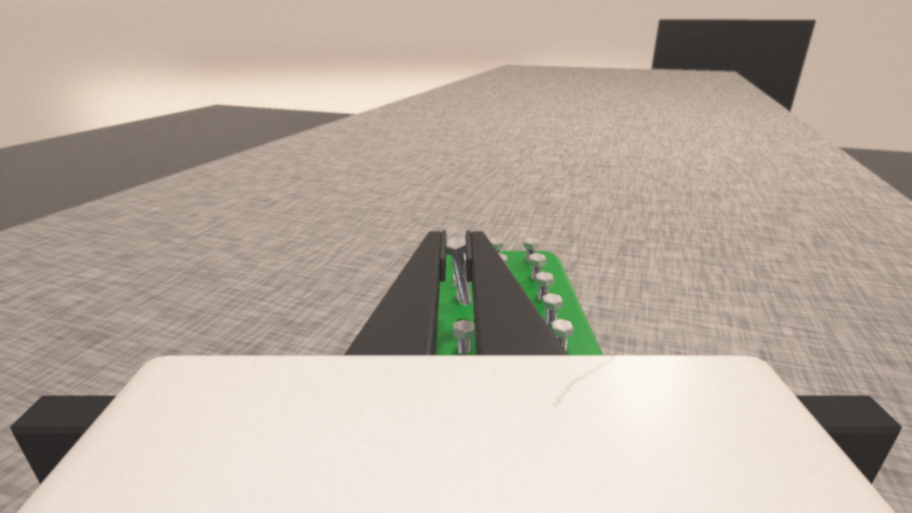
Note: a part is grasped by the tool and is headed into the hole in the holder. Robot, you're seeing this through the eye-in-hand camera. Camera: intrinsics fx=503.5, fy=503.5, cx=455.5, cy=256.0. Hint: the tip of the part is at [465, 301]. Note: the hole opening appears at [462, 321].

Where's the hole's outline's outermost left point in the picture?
[456, 321]
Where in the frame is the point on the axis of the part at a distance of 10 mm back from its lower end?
[460, 269]
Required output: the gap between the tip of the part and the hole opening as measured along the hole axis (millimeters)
6.2
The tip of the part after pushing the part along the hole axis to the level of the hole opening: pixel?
[465, 322]
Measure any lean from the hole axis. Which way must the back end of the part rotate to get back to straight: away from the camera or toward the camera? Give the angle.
Away from the camera, 7°
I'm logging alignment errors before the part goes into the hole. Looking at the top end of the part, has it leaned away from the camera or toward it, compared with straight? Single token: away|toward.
toward
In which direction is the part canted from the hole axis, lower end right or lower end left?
right
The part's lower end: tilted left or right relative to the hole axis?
right
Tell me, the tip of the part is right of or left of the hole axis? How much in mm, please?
0.8 mm right
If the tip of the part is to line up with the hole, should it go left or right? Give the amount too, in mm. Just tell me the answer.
0.8 mm left
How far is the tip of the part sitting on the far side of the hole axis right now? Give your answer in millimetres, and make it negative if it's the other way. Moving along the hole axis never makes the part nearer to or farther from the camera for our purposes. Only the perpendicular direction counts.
-0.4
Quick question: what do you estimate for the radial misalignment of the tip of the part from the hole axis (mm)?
0.9
